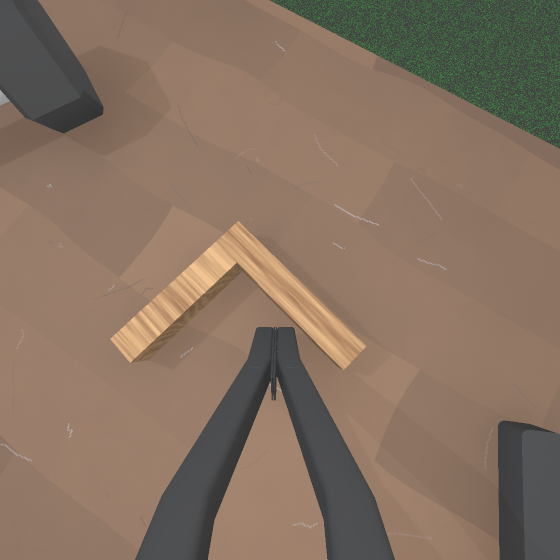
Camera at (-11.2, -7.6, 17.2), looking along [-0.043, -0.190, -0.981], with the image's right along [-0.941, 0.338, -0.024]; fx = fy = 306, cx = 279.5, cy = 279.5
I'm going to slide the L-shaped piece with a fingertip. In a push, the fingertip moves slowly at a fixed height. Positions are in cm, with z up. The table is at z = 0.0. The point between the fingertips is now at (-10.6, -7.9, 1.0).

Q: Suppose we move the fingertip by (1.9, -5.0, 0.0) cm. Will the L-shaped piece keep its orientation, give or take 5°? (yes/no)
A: yes

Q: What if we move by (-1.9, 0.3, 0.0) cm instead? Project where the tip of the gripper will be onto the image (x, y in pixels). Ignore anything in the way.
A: (310, 330)
